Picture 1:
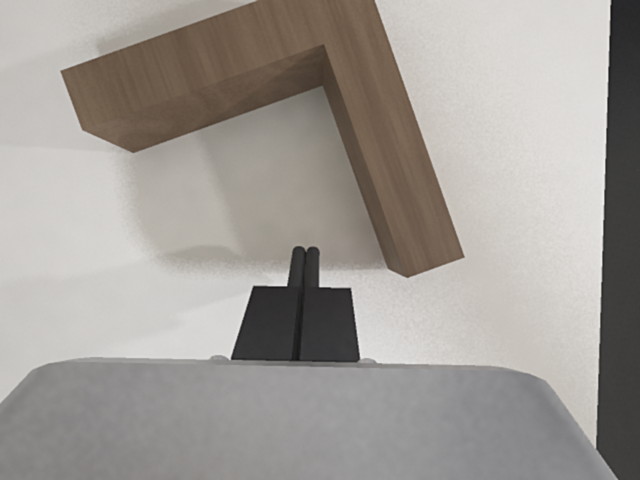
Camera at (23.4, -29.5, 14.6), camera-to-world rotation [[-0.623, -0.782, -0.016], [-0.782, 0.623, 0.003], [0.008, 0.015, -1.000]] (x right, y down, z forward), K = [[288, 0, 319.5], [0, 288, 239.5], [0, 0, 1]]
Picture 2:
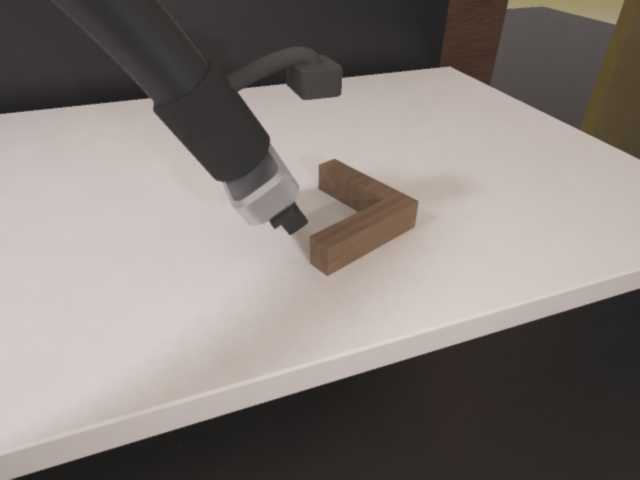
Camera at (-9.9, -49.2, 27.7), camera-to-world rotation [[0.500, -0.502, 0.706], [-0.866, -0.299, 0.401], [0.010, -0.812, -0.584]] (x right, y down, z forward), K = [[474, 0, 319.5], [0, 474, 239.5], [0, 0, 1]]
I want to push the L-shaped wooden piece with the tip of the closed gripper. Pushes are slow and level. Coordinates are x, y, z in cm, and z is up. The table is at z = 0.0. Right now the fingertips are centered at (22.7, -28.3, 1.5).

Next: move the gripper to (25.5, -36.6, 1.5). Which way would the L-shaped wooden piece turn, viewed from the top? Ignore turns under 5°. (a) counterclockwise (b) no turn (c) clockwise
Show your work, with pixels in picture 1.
The push goes from (306, 265) to (410, 102).
In picture 1, it goes mostly up.
The center of mass is at (300, 110).
The push's line passes right of the center of mass.
Pushing up, right of the center of mass, turns it counterclockwise.
Answer: a

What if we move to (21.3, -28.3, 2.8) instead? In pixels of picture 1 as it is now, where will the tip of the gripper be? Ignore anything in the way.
(325, 294)

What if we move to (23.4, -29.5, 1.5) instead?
(316, 236)
